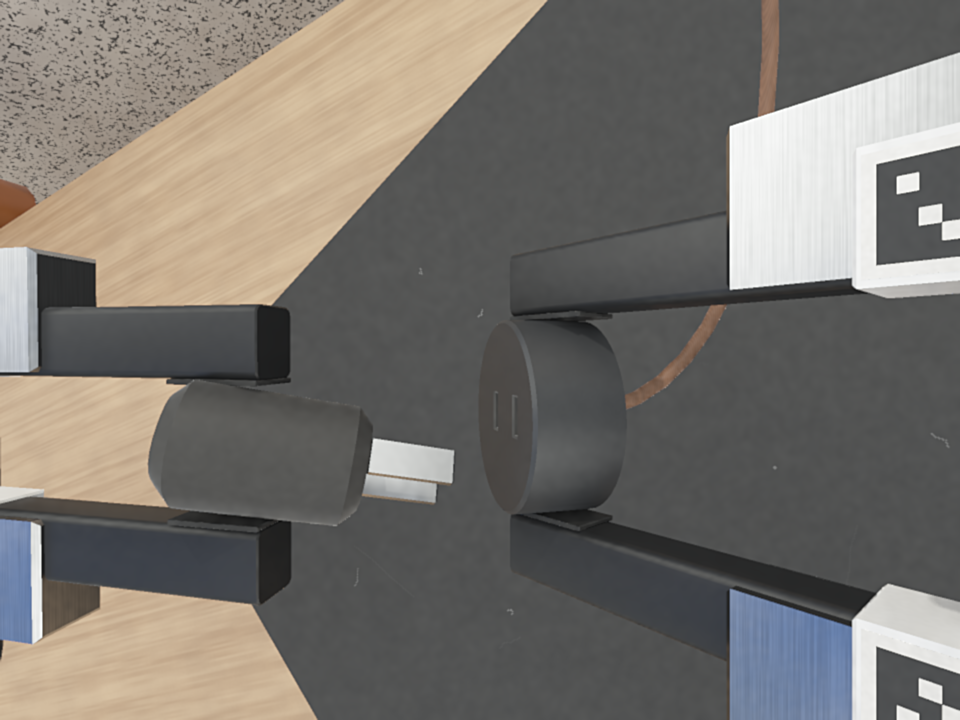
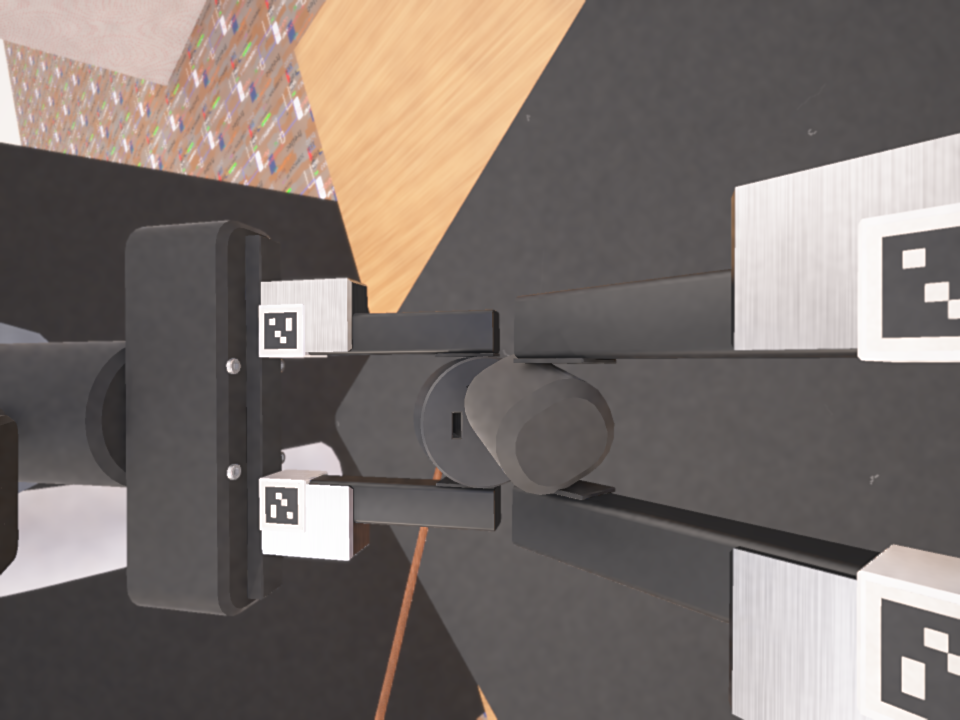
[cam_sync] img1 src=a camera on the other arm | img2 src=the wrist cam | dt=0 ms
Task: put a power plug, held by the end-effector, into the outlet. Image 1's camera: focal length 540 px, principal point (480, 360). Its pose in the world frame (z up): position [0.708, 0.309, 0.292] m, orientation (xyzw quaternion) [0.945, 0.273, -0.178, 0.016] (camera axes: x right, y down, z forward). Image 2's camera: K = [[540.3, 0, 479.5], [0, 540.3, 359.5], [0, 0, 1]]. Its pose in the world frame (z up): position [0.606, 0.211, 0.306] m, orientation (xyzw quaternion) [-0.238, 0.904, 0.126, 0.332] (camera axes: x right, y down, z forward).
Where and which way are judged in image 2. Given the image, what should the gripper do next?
Tilt the power plug's rear end 11 degrees up in the image, pivoting on its leading end. Turn it 30 degrees clockwise, as seen from its rear end. Move the power plug 1 mm left and 13 mm down in the image. Then push it straight in.
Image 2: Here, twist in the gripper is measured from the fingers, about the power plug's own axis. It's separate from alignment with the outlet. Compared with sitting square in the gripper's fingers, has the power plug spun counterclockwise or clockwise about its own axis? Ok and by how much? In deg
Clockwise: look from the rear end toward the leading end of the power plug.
31 degrees counterclockwise
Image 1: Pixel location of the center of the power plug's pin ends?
(445, 479)
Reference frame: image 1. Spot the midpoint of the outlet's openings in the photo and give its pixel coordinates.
(504, 413)
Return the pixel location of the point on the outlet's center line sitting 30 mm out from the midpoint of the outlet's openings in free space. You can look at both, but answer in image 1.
(349, 417)
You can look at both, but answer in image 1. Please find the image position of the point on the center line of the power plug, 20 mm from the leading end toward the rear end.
(341, 464)
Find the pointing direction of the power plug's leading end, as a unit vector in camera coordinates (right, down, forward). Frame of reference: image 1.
[0.95, 0.19, 0.25]
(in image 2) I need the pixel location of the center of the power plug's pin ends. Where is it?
(493, 382)
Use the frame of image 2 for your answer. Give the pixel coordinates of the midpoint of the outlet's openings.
(478, 424)
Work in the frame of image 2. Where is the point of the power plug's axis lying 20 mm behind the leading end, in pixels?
(514, 401)
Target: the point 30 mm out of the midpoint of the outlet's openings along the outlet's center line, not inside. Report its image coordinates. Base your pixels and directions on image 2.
(508, 438)
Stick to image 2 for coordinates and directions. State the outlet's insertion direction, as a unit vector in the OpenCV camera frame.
[-0.24, 0.01, 0.97]
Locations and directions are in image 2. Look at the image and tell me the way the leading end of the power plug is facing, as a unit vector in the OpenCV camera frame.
[-0.23, -0.18, 0.96]
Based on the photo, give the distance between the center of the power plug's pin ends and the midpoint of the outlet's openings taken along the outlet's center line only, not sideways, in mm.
12
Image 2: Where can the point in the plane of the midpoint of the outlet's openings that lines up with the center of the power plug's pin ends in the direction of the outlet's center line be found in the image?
(482, 381)
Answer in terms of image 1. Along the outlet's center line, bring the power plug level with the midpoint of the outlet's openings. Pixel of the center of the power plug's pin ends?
(502, 475)
